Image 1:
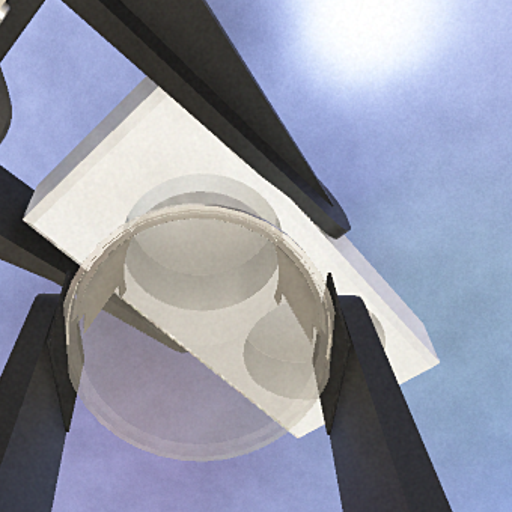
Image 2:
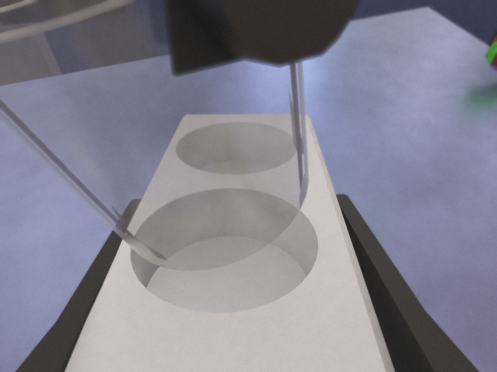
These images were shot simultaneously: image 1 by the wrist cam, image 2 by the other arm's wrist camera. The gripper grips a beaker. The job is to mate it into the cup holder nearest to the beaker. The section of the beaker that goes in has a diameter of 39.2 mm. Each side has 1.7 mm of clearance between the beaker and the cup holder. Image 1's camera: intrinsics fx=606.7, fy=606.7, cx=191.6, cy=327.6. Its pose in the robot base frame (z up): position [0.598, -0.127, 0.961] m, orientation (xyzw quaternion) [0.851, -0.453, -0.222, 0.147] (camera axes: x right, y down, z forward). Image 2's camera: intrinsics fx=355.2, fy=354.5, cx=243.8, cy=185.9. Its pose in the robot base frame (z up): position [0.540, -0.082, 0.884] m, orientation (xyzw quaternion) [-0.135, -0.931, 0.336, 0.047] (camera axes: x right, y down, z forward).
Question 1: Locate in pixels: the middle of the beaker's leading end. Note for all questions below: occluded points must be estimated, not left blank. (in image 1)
(201, 273)

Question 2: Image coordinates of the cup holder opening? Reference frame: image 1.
(202, 248)

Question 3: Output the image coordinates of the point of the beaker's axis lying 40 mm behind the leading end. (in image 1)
(198, 335)

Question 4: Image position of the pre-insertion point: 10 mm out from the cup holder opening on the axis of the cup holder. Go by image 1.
(202, 269)

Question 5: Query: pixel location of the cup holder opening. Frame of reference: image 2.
(225, 236)

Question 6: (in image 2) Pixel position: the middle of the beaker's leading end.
(212, 185)

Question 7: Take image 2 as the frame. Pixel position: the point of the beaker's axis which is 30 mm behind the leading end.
(149, 46)

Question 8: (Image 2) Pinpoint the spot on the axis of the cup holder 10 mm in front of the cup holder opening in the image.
(223, 201)

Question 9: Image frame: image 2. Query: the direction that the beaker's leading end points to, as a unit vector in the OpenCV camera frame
[0.24, 0.67, 0.70]

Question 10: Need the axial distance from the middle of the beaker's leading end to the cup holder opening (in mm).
15.5 mm

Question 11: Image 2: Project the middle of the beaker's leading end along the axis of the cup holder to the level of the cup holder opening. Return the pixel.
(216, 243)

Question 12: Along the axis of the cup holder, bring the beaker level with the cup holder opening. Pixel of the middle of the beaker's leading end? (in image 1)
(201, 238)

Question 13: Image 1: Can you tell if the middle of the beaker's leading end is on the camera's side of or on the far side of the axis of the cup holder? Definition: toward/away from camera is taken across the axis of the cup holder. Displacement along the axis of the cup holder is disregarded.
Camera's side

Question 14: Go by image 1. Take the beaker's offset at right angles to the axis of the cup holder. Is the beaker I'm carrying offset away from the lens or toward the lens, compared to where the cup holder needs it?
It's offset toward the lens.

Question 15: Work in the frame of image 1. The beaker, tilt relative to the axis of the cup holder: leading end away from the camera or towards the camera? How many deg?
Away, 19.3°

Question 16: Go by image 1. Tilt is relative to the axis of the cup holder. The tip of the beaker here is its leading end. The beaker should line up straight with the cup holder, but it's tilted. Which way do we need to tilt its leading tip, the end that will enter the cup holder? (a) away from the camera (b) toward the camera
b

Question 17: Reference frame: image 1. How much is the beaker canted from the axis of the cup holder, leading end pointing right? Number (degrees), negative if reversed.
0.7

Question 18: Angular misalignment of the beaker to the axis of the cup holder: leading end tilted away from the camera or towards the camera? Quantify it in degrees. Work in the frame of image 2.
Away, 13.2°

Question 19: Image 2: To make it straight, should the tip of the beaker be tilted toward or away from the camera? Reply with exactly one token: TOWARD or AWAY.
TOWARD
